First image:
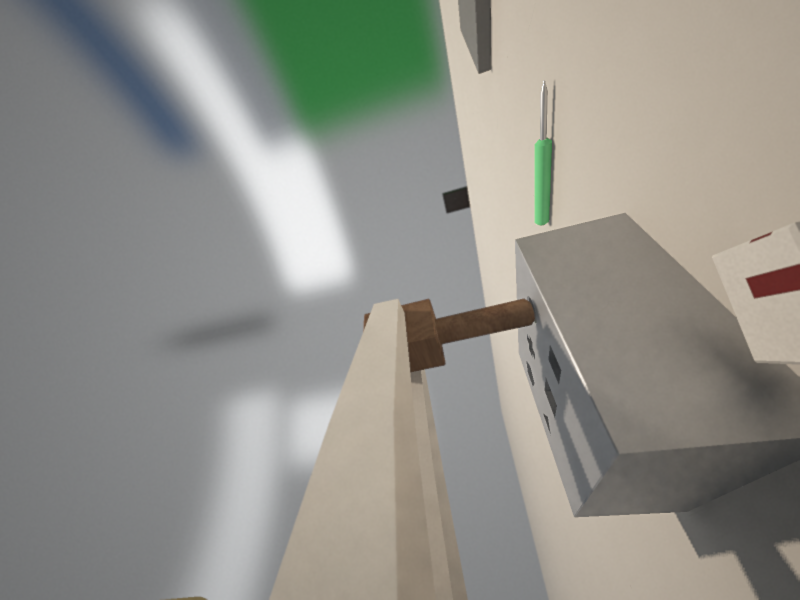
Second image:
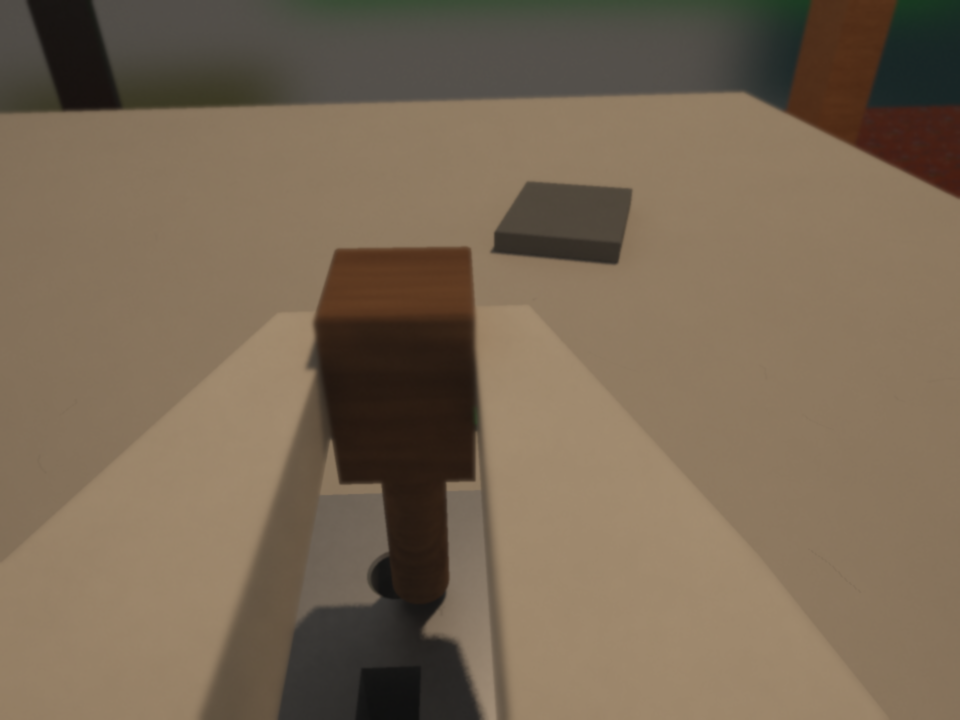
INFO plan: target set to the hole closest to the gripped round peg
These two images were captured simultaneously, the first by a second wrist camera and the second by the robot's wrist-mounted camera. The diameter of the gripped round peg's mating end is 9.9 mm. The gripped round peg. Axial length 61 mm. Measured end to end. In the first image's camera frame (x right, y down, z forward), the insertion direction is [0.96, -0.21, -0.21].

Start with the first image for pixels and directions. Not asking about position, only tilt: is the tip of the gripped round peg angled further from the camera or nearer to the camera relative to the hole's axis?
Further

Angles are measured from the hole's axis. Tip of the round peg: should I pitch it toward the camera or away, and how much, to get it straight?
Toward, 2°

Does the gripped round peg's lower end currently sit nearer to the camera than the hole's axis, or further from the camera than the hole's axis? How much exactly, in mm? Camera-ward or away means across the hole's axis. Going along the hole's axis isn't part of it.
5.6 mm nearer

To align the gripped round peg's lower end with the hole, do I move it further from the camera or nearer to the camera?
Further

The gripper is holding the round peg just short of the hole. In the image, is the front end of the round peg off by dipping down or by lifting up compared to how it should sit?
up

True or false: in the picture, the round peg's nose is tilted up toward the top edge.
True
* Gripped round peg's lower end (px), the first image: (530, 311)
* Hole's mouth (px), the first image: (531, 310)
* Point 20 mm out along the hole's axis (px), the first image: (477, 320)
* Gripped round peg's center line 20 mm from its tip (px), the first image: (474, 323)
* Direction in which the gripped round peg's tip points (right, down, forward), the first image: [0.96, -0.24, -0.17]
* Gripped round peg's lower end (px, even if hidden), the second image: (421, 583)
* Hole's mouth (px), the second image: (398, 573)
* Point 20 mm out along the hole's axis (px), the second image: (389, 492)
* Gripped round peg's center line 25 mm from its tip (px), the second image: (413, 482)
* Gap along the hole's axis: 1.3 mm
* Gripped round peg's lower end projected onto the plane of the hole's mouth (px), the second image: (421, 588)
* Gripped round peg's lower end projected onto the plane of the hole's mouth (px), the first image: (534, 310)

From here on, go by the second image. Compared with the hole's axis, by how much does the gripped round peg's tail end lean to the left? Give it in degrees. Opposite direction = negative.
0
